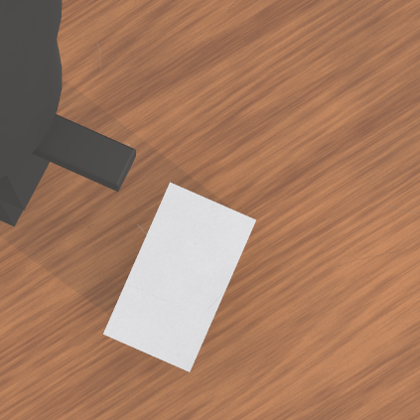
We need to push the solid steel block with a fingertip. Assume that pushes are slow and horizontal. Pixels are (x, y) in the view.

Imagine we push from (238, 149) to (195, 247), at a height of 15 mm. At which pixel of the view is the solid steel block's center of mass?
(183, 275)

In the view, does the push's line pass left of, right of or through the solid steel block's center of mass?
Through it

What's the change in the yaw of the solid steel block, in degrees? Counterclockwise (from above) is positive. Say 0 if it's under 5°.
0
